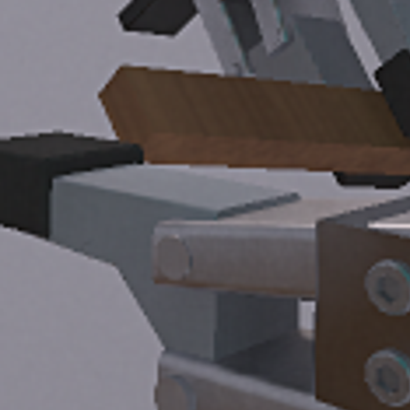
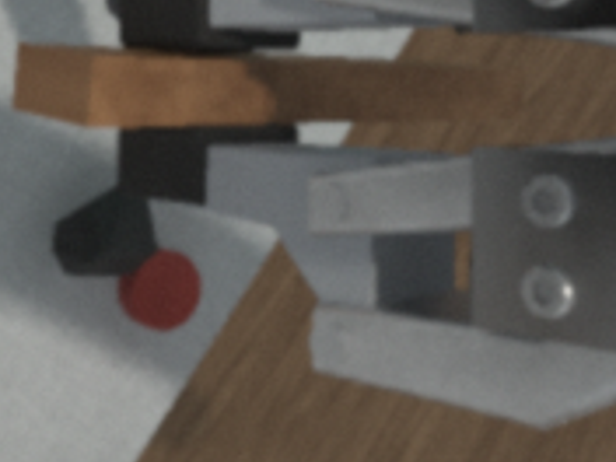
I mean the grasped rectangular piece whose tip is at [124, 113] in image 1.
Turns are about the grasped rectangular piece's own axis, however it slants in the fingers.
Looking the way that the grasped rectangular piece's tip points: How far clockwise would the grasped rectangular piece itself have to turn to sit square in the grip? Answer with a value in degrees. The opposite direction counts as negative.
-7
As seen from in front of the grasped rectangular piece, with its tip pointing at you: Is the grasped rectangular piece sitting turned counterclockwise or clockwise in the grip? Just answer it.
Counterclockwise
